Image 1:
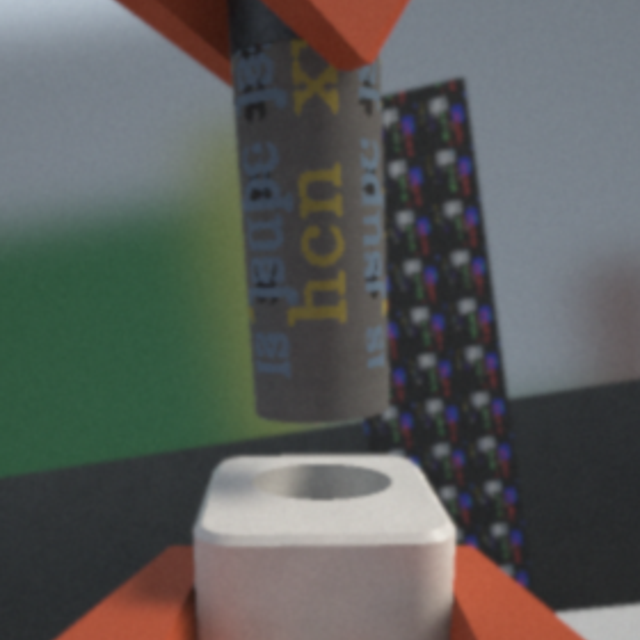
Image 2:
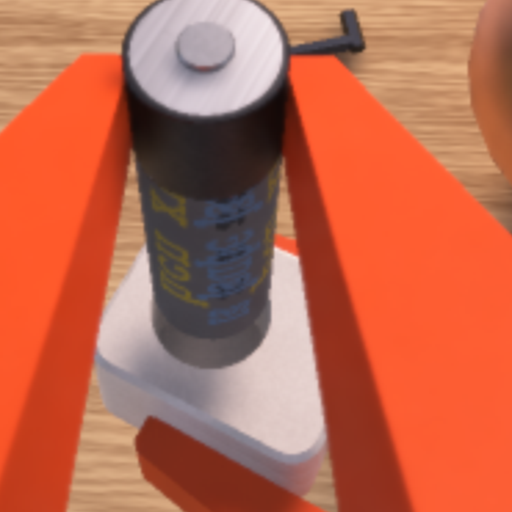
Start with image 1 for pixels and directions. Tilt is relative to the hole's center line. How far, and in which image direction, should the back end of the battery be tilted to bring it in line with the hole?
3° to the right
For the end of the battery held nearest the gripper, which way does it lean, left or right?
left
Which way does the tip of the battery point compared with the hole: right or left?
Right
